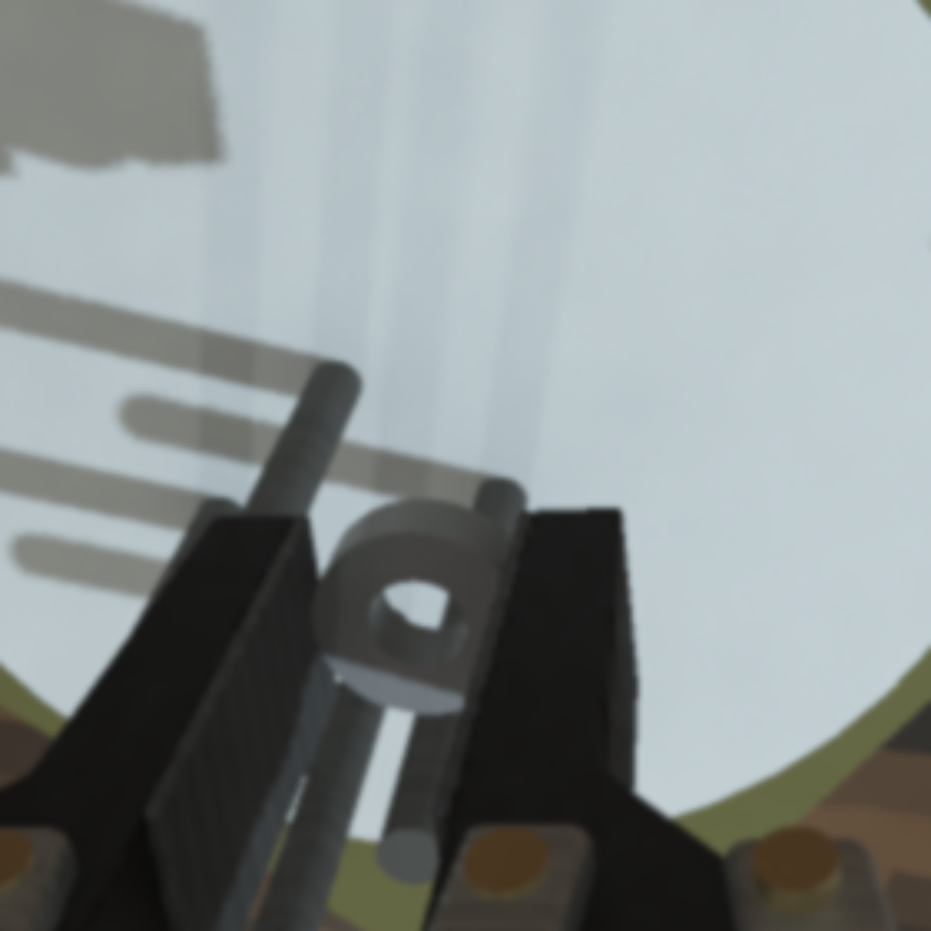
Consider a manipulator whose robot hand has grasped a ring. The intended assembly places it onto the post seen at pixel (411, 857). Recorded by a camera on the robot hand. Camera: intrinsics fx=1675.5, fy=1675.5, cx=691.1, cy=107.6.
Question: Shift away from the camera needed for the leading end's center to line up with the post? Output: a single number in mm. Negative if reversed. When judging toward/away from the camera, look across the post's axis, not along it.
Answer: +37

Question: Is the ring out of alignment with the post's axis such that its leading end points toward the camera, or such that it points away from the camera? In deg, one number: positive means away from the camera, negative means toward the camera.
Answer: +1
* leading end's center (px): (431, 586)
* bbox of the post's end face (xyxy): [375, 829, 446, 884]
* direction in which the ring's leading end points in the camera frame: [0.07, -0.32, 0.94]
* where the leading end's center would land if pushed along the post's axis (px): (453, 511)
